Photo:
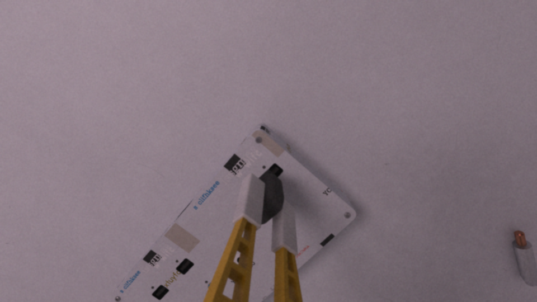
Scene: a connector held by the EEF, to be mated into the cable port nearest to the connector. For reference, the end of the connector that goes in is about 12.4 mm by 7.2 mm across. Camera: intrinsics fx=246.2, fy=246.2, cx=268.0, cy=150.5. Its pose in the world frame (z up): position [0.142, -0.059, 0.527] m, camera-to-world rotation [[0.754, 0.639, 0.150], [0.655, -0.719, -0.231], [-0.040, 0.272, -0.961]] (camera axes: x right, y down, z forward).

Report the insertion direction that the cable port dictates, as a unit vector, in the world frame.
[0.00, 0.00, -1.00]
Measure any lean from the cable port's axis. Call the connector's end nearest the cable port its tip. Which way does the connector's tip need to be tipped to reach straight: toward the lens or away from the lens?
Away from the lens, by 7°.
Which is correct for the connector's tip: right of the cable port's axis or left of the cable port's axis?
left
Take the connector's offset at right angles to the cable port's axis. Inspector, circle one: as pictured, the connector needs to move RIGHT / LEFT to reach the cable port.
Right
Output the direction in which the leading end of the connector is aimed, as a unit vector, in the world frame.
[-0.14, 0.06, -0.99]
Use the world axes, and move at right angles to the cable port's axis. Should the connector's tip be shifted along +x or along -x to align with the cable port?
+x
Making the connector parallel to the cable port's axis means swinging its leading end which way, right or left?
right
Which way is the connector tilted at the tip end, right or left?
Left
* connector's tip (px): (265,179)
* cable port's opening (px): (272,173)
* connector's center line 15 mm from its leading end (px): (265,193)
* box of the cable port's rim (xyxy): [260, 162, 284, 185]
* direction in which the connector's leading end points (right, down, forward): [-0.02, -0.40, 0.92]
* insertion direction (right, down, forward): [0.04, -0.27, 0.96]
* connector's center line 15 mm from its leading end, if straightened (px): (263,190)
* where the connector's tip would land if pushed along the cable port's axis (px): (265,173)
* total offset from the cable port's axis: 3.9 mm
